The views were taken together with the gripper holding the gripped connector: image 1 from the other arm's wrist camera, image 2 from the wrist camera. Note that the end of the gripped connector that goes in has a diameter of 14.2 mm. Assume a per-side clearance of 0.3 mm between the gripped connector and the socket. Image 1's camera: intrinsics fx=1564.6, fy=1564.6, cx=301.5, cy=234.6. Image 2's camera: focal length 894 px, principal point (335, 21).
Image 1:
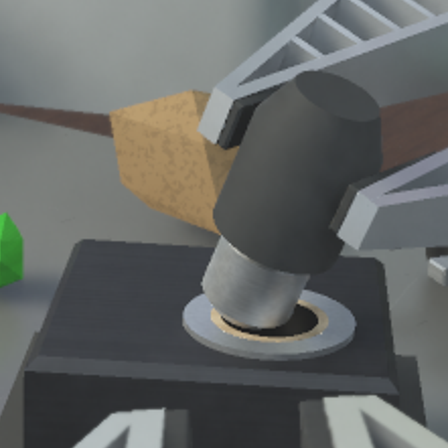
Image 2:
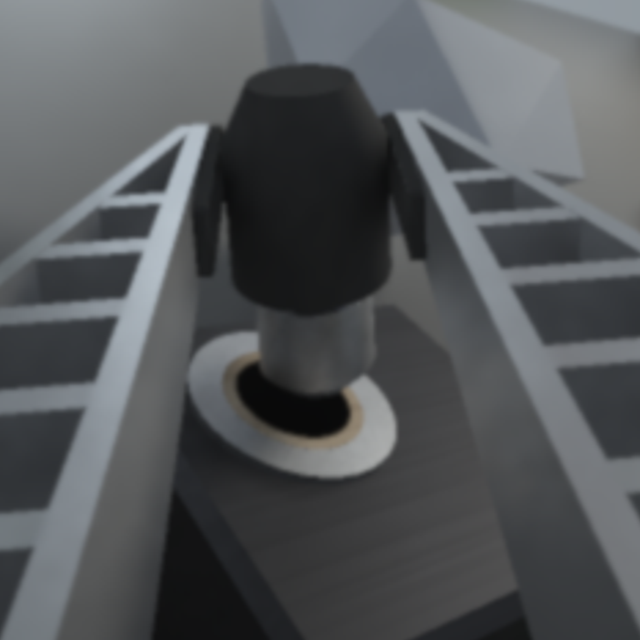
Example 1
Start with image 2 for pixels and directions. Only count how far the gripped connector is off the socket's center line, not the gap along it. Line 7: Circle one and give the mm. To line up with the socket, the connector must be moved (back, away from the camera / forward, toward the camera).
Forward, toward the camera, 4.0 mm
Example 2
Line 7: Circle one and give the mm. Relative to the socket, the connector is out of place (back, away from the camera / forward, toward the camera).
Back, away from the camera, 4.0 mm
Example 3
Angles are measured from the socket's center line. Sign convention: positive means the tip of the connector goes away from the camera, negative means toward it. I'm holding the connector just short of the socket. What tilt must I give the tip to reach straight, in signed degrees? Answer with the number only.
-6.0
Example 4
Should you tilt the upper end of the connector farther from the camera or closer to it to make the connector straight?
farther
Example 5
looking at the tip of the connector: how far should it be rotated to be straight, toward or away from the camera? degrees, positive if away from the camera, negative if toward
-6.0°
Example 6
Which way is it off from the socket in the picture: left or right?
Right
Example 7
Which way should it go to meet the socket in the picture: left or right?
Left
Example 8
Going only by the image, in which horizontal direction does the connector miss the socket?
Rightward
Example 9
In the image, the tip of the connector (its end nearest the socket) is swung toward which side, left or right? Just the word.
right
